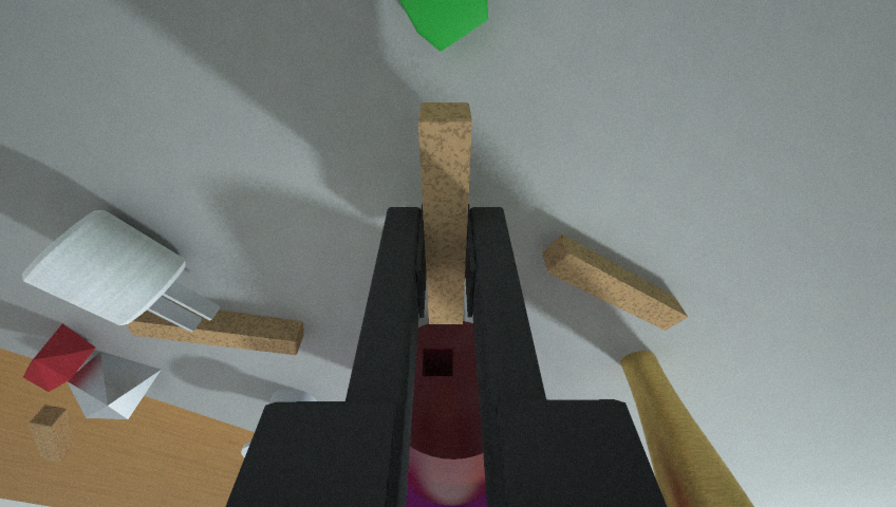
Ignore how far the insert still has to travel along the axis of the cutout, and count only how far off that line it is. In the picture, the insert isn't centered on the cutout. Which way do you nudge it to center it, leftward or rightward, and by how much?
Leftward, 3.1 mm
